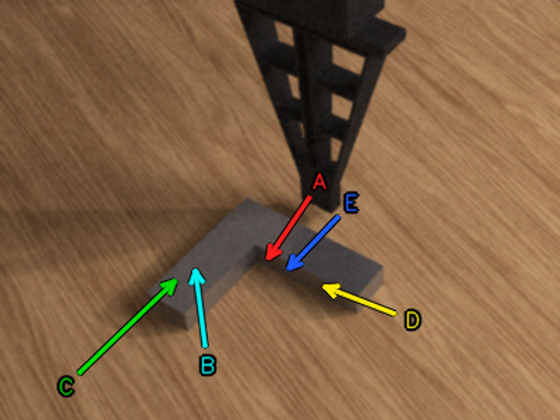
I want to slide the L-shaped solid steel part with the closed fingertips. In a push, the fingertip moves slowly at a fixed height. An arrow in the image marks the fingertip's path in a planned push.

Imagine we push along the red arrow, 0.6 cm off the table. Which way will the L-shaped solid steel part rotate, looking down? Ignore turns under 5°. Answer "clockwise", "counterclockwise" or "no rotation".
no rotation
